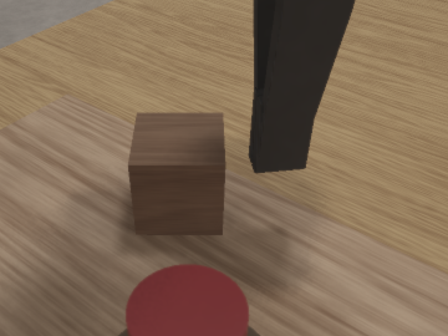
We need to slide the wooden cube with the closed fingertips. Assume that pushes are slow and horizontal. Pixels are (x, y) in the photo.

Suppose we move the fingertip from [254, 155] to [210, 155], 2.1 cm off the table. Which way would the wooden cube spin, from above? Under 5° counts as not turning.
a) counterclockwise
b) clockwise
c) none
a
